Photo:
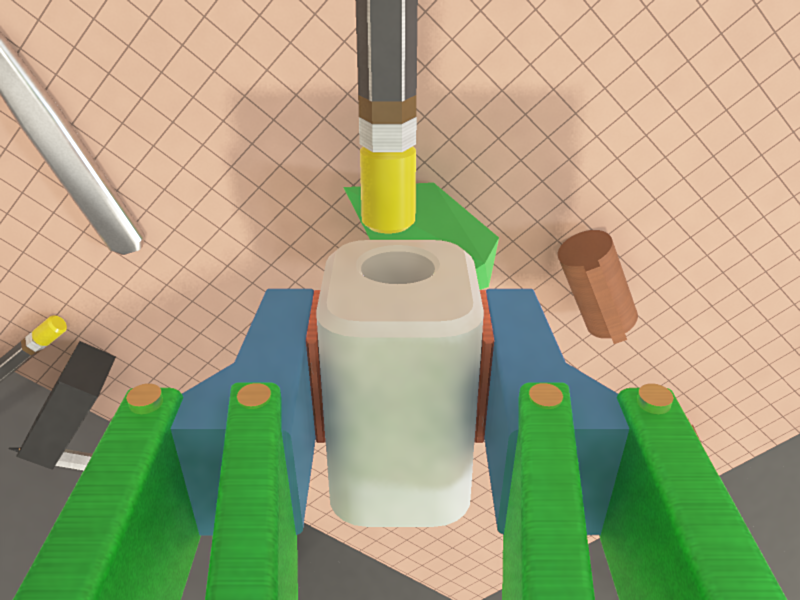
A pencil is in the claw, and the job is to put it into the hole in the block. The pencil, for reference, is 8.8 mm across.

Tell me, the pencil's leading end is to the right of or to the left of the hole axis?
Left
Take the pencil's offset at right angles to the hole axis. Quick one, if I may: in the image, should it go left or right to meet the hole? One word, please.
right
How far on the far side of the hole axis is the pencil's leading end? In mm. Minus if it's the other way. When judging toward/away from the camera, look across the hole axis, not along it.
0.0
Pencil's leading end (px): (388, 224)
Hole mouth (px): (397, 263)
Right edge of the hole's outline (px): (434, 263)
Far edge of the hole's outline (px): (397, 247)
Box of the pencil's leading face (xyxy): [368, 216, 408, 233]
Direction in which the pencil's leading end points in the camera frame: [0.00, 0.86, 0.51]
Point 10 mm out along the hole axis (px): (397, 209)
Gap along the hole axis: 7.3 mm
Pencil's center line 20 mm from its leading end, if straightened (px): (387, 103)
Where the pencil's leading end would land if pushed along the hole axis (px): (388, 263)
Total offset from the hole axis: 1.5 mm
